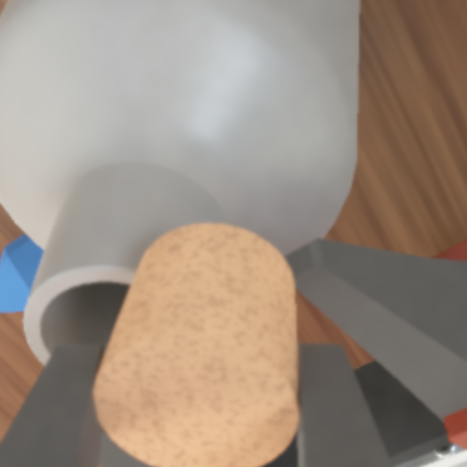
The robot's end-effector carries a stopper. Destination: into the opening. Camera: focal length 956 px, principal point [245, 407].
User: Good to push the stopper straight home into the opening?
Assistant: Not yet. Swing the stopper's tail end 3 degrees further from the camera, pivoting on its leading end. Shift the stopper 13 mm to the left and 16 mm further from the camera. Then slide it straight in.
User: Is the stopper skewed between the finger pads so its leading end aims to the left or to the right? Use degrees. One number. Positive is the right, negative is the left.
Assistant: 4
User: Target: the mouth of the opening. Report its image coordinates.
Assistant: [119, 341]
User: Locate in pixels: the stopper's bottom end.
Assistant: [216, 287]
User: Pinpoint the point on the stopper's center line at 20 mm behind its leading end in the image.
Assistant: [199, 385]
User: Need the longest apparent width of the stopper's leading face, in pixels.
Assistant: 157 px
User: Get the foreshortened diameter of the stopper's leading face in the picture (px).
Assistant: 120 px
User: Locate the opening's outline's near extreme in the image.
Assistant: [128, 283]
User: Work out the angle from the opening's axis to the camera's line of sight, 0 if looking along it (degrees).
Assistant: 48 degrees
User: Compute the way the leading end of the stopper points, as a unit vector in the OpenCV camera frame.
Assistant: [0.09, -0.73, 0.68]
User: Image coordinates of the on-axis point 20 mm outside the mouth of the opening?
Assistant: [96, 440]
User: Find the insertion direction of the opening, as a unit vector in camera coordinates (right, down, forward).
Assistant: [0.09, -0.76, 0.64]
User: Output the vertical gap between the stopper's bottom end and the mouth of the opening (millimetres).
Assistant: 1 mm
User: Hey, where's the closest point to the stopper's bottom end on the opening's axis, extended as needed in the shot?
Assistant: [119, 344]
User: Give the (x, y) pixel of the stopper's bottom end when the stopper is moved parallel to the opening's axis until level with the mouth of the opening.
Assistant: [216, 284]
